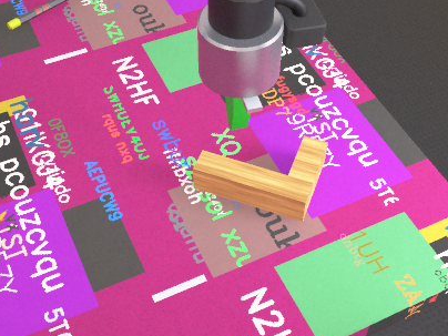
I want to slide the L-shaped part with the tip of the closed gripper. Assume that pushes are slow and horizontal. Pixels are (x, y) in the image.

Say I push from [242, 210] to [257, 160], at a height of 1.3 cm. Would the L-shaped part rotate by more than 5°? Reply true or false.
true
